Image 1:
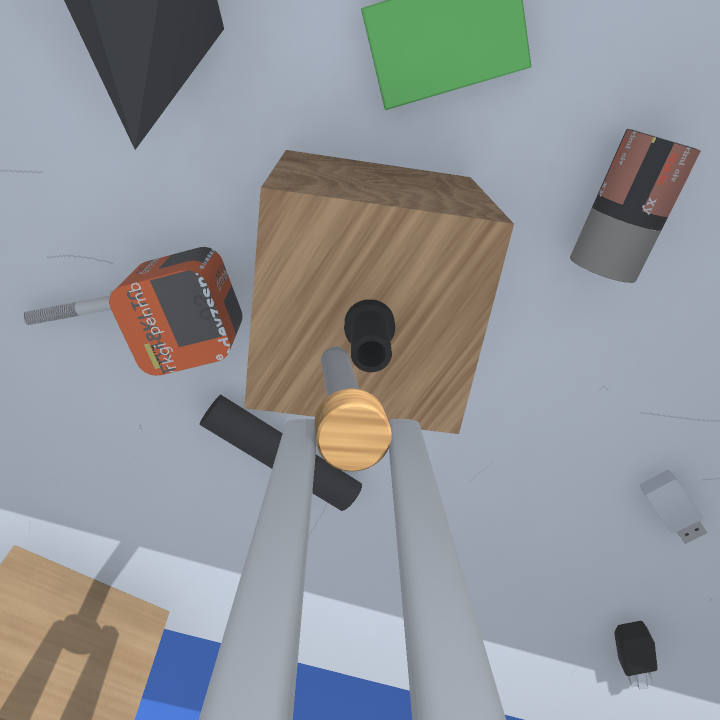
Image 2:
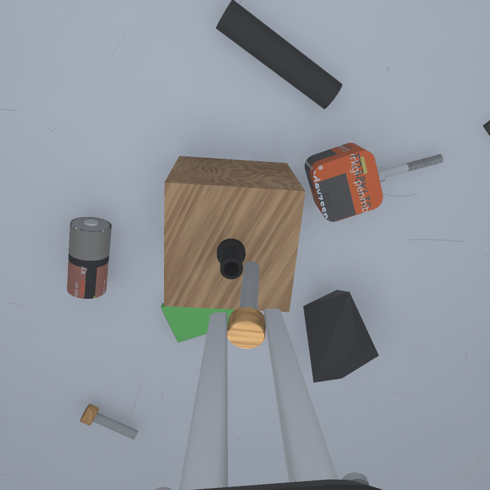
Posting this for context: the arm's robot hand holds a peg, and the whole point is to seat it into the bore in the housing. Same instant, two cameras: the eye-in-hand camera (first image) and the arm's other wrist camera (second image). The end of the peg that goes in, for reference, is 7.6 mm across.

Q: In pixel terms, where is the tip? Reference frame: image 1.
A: (335, 360)
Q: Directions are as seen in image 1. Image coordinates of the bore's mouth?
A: (371, 354)
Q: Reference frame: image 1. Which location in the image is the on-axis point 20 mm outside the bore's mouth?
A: (373, 391)
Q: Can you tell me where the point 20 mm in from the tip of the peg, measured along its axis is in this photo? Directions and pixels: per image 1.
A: (341, 387)
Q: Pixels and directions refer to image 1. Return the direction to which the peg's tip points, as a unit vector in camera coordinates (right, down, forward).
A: [-0.11, -0.32, 0.94]
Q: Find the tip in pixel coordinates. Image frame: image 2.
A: (251, 267)
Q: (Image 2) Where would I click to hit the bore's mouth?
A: (231, 269)
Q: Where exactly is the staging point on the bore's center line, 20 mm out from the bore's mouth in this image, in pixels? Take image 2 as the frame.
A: (231, 289)
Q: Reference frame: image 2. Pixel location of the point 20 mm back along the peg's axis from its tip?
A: (249, 293)
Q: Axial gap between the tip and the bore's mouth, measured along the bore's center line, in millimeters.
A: 2 mm
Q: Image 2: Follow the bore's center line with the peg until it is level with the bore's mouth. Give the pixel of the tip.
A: (251, 266)
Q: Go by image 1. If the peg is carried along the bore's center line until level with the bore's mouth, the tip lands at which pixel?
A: (335, 356)
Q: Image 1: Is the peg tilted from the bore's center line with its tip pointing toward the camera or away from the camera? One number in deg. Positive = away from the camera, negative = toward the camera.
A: 7
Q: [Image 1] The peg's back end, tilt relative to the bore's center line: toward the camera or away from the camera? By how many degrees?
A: 7° toward
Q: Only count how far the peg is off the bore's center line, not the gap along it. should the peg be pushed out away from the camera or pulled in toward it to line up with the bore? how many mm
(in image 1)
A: pulled in toward the camera, 1 mm
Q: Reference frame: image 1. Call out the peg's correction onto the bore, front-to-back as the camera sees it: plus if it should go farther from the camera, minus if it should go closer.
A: -1 mm
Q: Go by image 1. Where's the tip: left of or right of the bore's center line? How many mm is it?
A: 10 mm left
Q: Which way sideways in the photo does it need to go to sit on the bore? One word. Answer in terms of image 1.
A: right
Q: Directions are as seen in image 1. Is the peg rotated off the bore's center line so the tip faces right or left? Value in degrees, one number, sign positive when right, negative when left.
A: -6
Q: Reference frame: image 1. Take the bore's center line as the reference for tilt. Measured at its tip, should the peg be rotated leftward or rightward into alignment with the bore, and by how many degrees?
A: Rightward, 6°
